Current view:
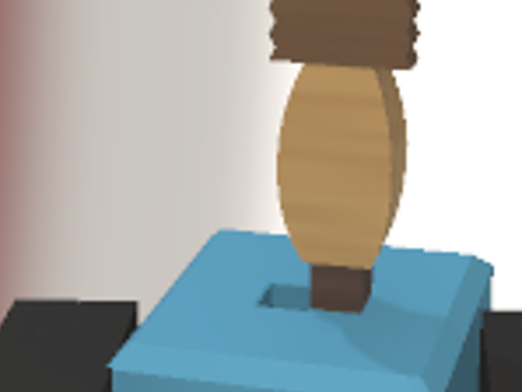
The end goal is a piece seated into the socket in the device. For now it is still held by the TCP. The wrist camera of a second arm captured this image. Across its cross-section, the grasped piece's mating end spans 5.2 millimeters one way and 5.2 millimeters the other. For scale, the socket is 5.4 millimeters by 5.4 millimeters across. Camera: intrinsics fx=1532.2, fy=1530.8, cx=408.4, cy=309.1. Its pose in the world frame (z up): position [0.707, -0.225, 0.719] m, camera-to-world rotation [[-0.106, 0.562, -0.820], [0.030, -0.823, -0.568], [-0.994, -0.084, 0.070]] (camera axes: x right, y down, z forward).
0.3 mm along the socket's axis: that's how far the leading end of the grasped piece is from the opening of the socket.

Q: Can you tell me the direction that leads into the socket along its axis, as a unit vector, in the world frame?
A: [0.13, -0.99, -0.03]
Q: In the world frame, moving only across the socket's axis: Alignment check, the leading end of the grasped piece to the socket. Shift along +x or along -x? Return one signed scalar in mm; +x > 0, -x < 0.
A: -1.3
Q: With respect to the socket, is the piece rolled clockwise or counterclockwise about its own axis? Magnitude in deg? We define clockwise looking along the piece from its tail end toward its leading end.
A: Hard to tell from this view: somewhere between 14 degrees clockwise and 19 degrees counterclockwise. A closer look or another angle would help.
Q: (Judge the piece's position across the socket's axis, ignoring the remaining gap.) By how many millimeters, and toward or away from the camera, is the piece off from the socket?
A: 2.2 mm toward the camera.
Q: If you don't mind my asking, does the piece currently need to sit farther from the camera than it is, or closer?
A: farther
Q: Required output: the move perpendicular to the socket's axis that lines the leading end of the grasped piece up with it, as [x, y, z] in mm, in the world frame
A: [-1.3, -0.3, 5.6]
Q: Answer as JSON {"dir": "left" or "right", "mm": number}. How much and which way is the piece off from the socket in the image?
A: {"dir": "right", "mm": 5.3}
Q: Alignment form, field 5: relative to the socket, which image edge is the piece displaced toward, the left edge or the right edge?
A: Right edge
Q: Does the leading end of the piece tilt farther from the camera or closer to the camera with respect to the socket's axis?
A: closer
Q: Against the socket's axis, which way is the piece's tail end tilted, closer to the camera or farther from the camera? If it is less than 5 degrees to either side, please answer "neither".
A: neither
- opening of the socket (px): (289, 295)
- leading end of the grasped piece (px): (341, 302)
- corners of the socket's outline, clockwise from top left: (271, 281), (321, 287), (307, 310), (256, 304)
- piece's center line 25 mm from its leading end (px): (344, 60)
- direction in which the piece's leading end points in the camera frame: [-0.03, 0.91, 0.40]
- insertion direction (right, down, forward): [-0.01, 0.89, 0.46]
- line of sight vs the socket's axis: 63 degrees
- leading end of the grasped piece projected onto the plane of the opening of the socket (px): (341, 304)
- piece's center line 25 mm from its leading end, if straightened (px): (339, 64)
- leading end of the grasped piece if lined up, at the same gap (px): (289, 293)
